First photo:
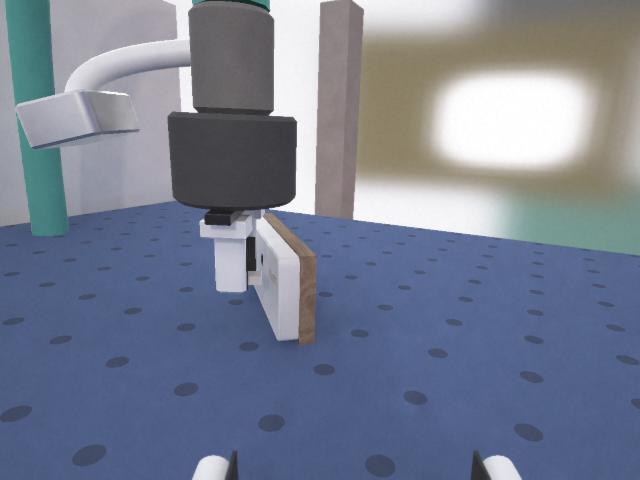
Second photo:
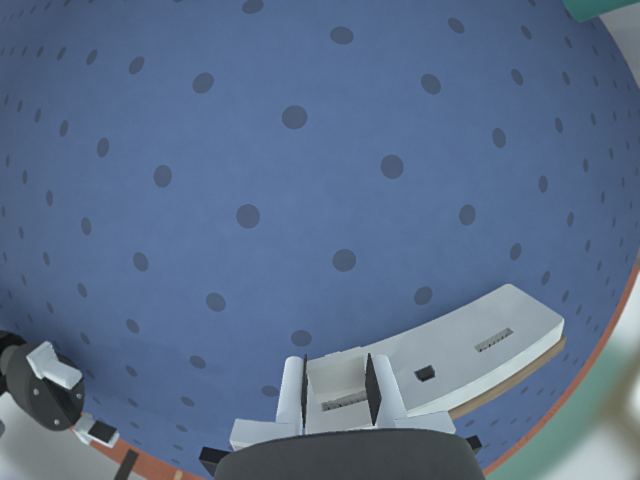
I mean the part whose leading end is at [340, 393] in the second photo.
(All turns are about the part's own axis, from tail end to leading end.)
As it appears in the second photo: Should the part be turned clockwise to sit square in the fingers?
Yes

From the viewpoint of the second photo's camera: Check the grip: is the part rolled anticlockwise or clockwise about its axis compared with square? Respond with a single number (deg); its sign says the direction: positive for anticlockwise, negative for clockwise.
+12

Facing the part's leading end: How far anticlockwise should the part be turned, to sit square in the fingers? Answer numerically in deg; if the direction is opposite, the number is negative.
+12

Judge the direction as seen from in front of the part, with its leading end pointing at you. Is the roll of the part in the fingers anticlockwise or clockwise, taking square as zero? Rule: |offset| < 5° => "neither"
Clockwise

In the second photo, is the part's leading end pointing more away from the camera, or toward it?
Away
